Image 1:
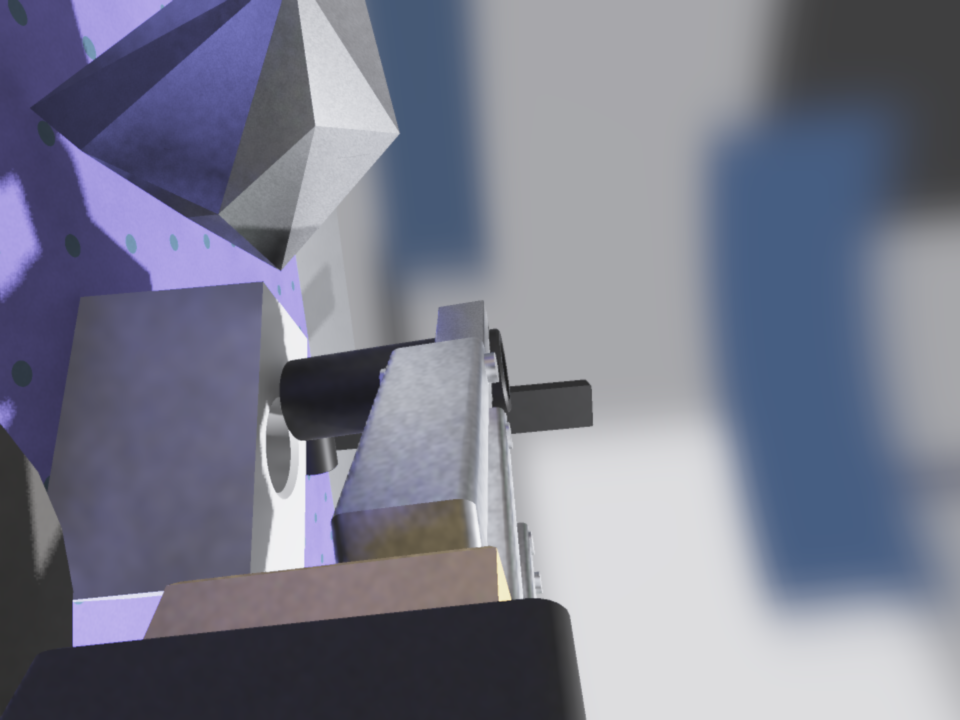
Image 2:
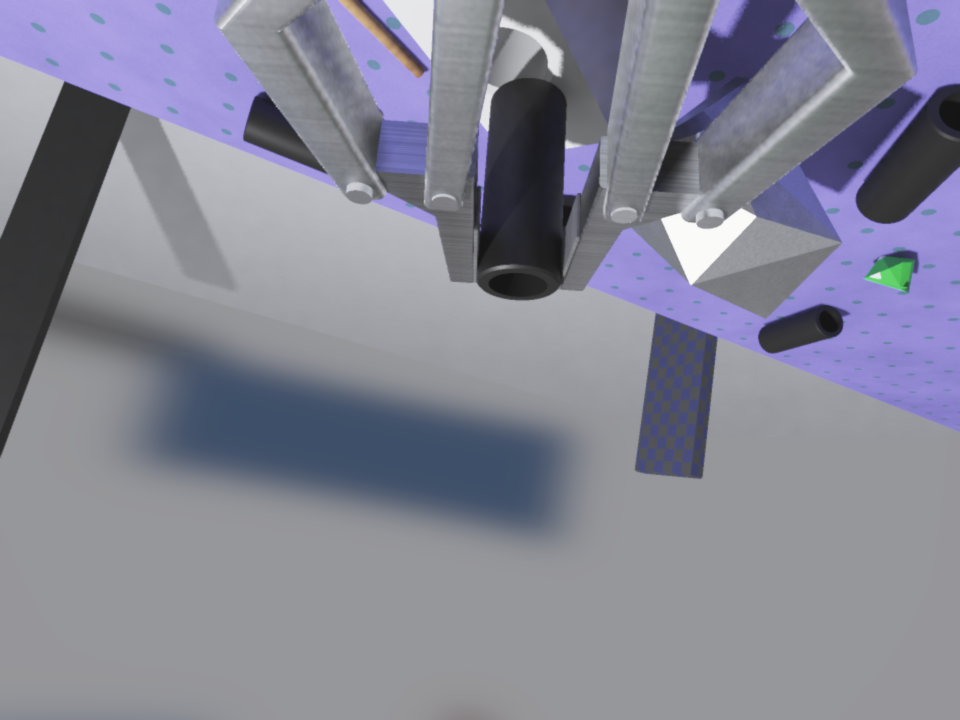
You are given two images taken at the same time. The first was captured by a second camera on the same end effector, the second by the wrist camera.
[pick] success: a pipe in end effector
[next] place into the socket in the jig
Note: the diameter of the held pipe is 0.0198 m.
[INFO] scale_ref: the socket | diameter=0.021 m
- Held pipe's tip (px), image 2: (528, 106)
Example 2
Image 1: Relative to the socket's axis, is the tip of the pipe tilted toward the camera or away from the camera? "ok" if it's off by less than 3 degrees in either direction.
Away
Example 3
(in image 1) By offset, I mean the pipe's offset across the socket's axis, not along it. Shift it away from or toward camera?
Toward
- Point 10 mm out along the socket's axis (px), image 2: (497, 100)
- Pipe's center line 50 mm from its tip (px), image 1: (503, 370)
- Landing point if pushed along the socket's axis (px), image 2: (531, 93)
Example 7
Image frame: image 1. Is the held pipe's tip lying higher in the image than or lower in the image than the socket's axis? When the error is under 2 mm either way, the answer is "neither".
Higher
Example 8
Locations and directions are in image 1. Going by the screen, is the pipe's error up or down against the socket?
The error is up on the screen.
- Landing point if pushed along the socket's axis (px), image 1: (282, 401)
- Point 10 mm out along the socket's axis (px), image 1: (325, 443)
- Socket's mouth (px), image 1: (283, 447)
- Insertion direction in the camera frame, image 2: [0.19, -0.96, 0.21]
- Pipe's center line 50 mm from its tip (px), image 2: (518, 283)
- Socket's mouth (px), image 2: (505, 65)
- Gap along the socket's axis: 4.0 mm
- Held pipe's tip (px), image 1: (298, 400)
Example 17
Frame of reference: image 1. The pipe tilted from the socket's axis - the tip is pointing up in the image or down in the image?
Down
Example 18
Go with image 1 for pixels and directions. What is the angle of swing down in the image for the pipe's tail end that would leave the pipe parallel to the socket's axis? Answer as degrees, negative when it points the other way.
+3
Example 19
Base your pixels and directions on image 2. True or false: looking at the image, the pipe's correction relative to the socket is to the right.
False
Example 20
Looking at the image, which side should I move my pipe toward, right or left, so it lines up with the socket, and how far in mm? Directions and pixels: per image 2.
Left, 7.8 mm
